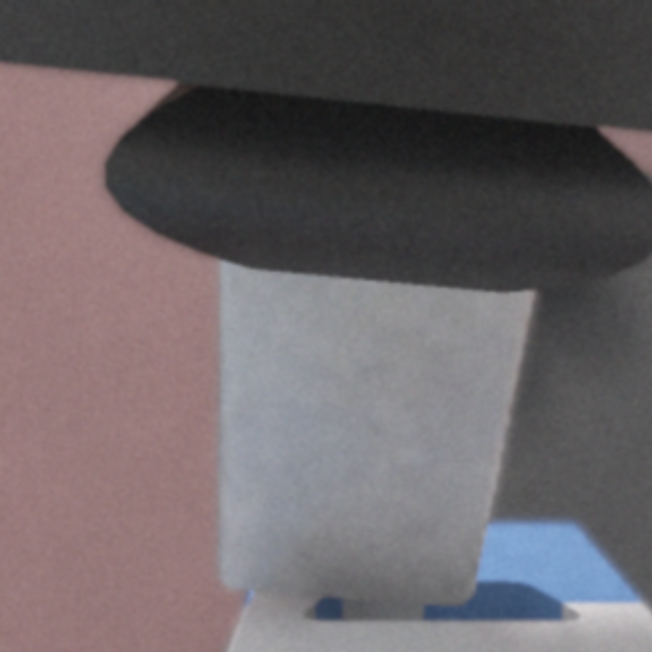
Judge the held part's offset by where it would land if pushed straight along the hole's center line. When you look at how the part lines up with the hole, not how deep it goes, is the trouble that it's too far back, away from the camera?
Yes
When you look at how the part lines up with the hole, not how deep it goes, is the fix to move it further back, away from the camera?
No
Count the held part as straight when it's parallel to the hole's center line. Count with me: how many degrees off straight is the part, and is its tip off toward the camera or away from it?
19 degrees, away from the camera.
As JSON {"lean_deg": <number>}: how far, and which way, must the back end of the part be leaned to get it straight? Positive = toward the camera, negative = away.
{"lean_deg": -19}
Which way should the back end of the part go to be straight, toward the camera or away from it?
Away from the camera, by 19°.
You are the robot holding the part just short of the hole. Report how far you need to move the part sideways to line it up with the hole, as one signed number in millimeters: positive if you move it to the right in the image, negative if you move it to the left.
+7.3 mm
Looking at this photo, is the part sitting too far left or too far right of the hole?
It's sitting too far left.
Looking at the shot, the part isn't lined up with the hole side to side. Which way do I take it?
Right
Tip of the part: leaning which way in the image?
Left
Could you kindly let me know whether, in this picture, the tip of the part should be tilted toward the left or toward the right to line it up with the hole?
The tip should be tilted toward the right.
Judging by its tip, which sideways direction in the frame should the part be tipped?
Right
